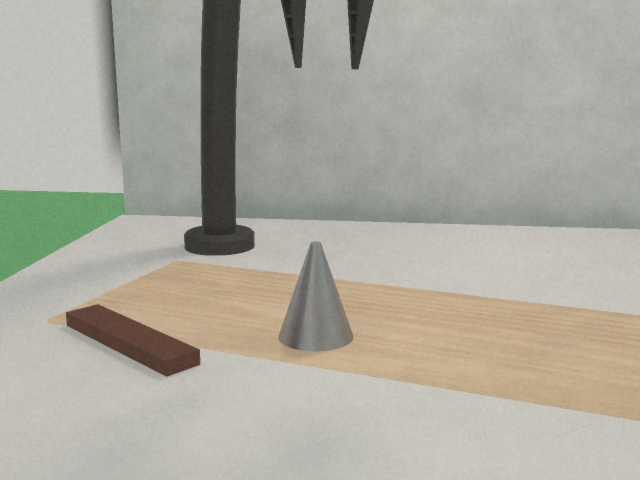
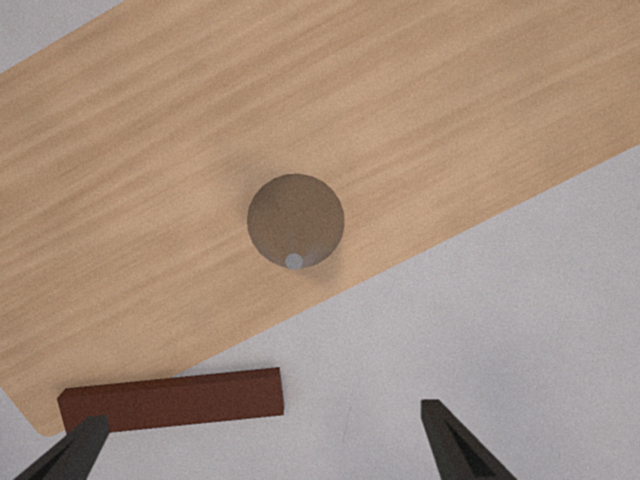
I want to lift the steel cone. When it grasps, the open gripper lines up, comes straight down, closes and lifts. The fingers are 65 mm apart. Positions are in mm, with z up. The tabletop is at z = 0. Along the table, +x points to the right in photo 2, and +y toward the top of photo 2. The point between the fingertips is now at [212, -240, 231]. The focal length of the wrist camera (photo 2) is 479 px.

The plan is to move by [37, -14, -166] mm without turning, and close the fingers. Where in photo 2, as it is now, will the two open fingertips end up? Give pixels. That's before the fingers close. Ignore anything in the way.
[297, 251] and [413, 247]

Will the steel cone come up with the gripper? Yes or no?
No
